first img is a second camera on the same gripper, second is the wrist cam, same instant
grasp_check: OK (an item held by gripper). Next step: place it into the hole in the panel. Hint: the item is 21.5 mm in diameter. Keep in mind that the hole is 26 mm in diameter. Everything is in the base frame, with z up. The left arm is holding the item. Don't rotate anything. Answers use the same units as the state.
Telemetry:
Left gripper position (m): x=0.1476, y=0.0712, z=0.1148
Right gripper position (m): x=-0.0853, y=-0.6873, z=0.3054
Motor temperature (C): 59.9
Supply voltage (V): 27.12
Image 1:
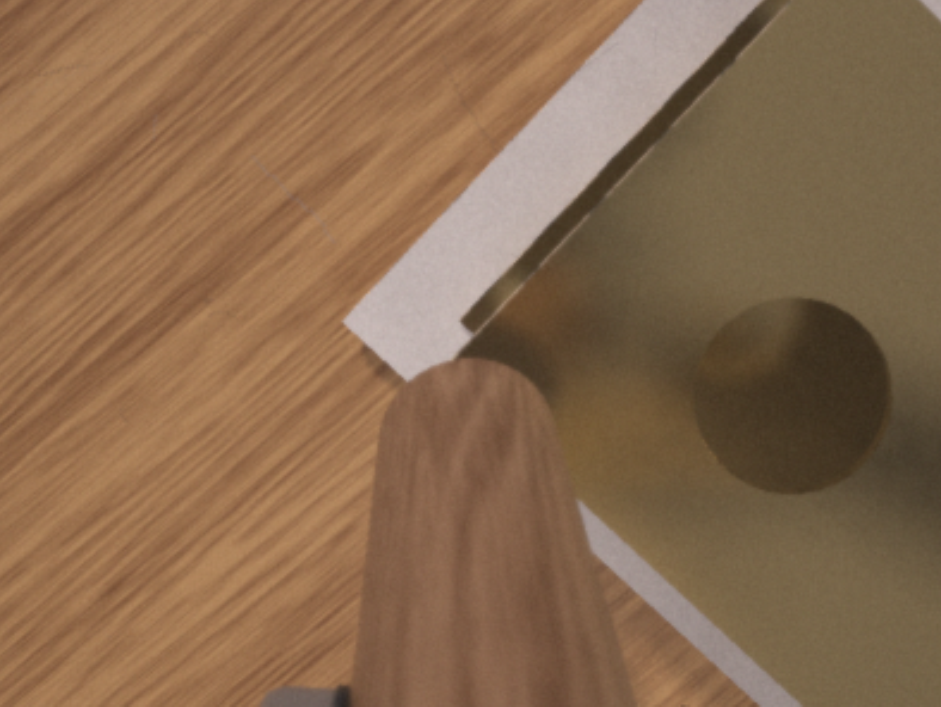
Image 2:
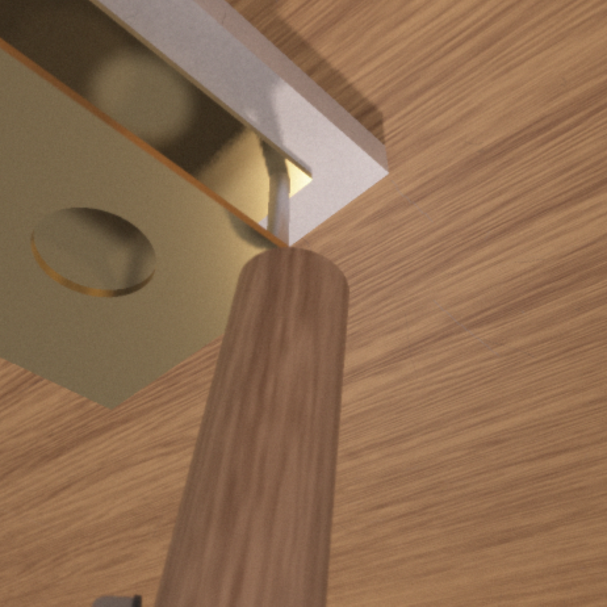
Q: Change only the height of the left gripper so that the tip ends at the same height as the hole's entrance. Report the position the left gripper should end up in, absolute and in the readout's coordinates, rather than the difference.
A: x=0.1476, y=0.0712, z=0.1057
